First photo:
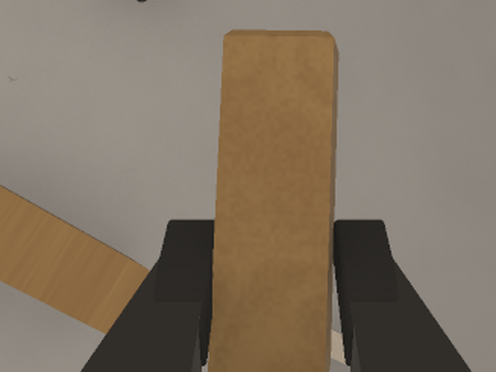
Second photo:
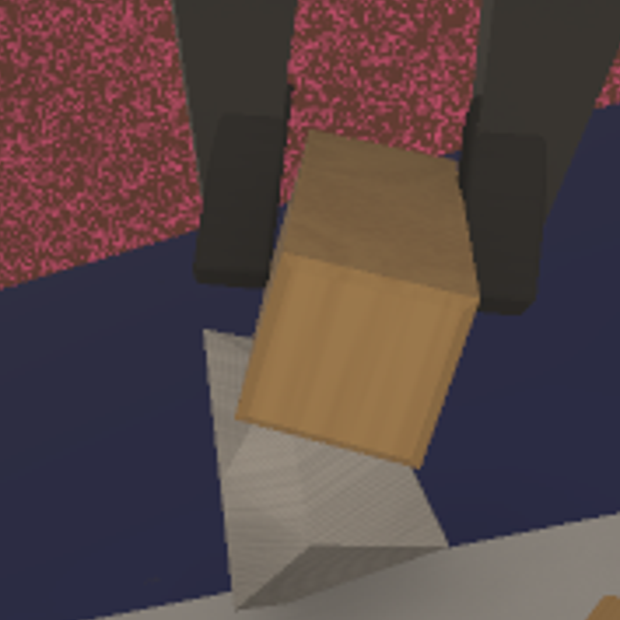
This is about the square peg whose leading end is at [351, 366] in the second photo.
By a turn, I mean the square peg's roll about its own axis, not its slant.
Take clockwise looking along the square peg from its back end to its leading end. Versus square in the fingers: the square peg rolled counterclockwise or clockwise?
Counterclockwise
